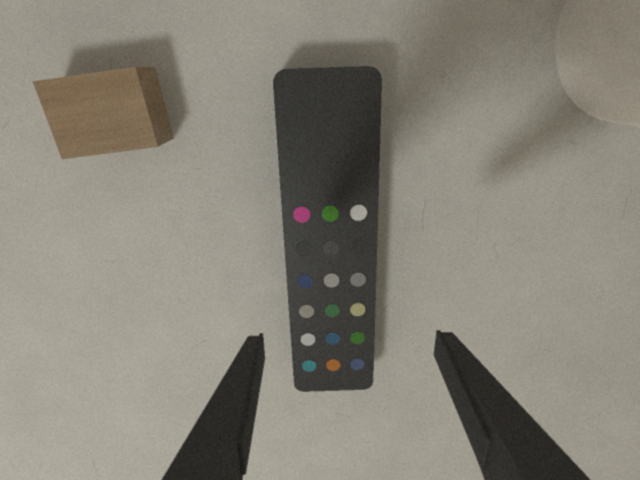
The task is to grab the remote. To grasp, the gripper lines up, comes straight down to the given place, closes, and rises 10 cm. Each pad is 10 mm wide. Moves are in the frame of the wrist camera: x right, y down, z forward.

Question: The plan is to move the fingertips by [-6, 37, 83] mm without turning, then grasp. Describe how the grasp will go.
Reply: It's held firmly, and lifts cleanly.

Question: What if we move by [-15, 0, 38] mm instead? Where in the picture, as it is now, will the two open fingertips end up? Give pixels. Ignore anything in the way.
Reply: [240, 321] and [371, 319]
